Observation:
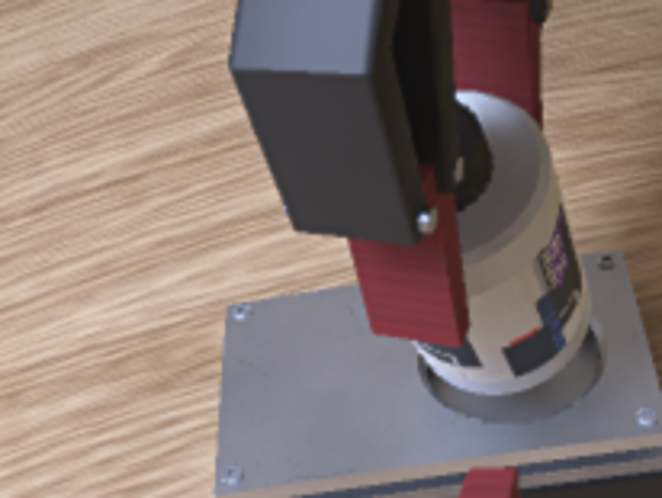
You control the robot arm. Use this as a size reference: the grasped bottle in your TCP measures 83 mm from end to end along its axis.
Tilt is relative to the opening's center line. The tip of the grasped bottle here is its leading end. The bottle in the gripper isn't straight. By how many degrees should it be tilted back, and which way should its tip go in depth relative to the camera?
17°, tip toward the camera

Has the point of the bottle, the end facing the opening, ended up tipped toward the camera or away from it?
Away from it

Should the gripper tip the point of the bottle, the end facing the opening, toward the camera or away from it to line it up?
Toward the camera

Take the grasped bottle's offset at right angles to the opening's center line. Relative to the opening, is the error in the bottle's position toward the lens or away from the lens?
Away from the lens

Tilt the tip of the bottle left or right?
Left

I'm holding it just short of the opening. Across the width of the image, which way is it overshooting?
To the left.
